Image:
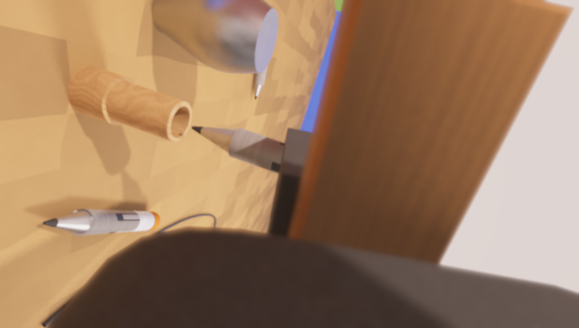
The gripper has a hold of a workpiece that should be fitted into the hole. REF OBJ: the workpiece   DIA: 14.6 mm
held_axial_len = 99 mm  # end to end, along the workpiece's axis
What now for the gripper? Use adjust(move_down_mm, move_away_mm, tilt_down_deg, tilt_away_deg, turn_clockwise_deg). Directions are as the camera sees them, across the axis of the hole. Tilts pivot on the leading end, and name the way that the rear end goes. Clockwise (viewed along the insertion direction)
adjust(-0.5, 0.3, 0, 0, 0)
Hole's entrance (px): (180, 122)
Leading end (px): (192, 127)
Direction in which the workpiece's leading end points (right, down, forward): [-0.94, -0.33, 0.10]
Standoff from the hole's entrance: 6.5 mm
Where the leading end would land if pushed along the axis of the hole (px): (180, 123)
